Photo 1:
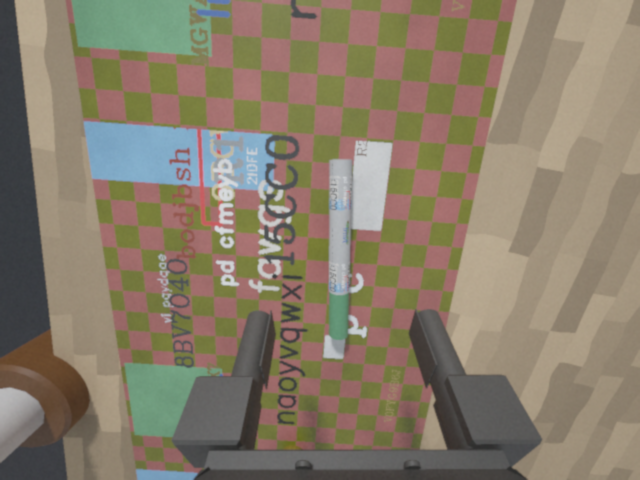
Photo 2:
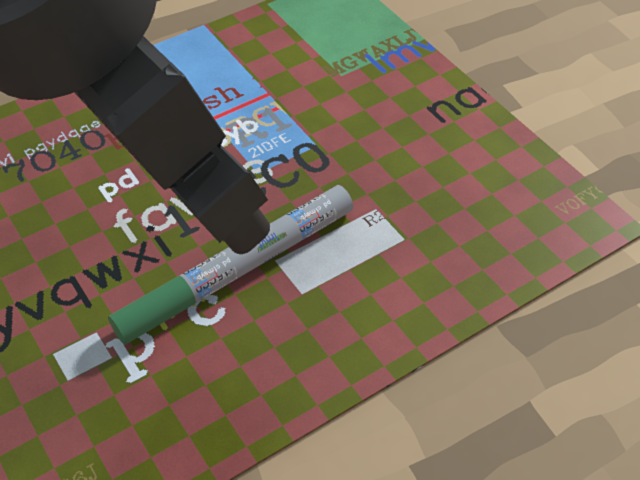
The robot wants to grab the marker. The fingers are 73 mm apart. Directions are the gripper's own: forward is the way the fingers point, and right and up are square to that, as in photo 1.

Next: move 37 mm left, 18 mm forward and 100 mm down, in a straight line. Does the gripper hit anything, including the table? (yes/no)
no

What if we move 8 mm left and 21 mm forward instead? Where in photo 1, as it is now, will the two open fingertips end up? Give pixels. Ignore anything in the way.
(265, 293) and (387, 292)

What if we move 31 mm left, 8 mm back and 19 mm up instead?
(200, 311) and (356, 309)

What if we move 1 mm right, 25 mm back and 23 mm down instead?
(274, 393) and (418, 392)

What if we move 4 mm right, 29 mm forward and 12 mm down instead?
(288, 298) and (401, 297)

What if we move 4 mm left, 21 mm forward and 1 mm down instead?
(272, 294) and (395, 293)

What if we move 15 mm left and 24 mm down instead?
(254, 348) and (379, 348)

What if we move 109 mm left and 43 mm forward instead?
(121, 271) and (230, 269)
